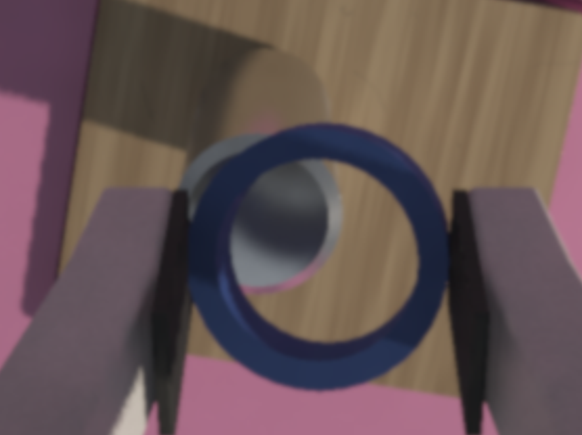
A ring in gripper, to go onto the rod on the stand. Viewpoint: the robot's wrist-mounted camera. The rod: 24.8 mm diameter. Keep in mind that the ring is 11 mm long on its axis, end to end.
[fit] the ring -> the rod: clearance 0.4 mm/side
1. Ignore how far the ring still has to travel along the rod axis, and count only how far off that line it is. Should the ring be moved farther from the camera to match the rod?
Yes

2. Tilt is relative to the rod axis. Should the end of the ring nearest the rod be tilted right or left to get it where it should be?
left

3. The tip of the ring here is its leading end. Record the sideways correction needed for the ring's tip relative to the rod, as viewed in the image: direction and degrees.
Left, 8°

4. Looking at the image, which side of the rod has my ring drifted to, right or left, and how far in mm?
Right, 9 mm

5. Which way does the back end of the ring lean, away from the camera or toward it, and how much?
Toward the camera, 10 degrees.

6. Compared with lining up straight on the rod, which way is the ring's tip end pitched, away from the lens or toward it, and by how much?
Away from the lens, 10°

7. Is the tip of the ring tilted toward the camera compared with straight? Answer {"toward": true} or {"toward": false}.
{"toward": false}
